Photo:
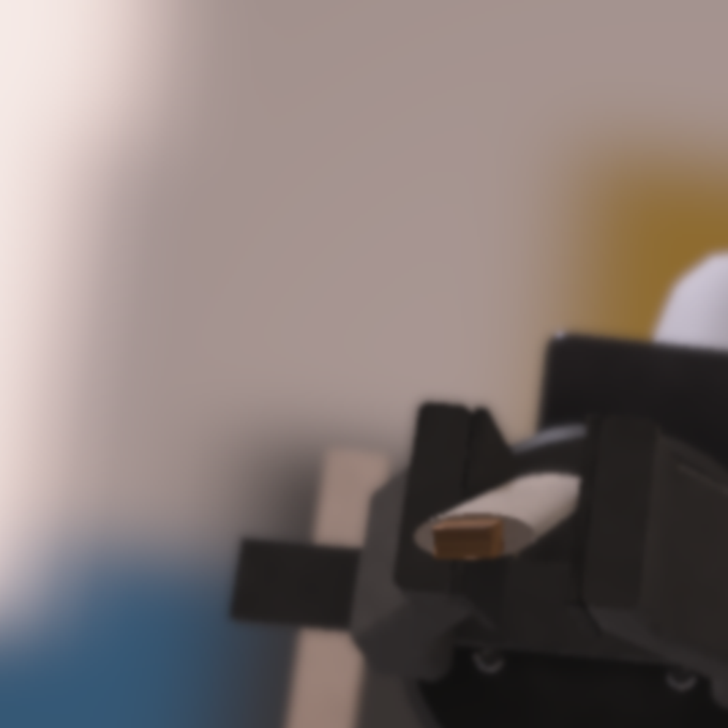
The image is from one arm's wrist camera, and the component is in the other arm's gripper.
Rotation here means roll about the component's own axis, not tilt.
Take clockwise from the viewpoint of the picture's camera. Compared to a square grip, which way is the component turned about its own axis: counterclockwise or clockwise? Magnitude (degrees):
7° counterclockwise
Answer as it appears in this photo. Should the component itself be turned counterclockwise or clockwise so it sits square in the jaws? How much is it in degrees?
7° clockwise
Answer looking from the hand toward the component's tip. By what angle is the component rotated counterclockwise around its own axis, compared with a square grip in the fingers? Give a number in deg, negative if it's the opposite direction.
-7
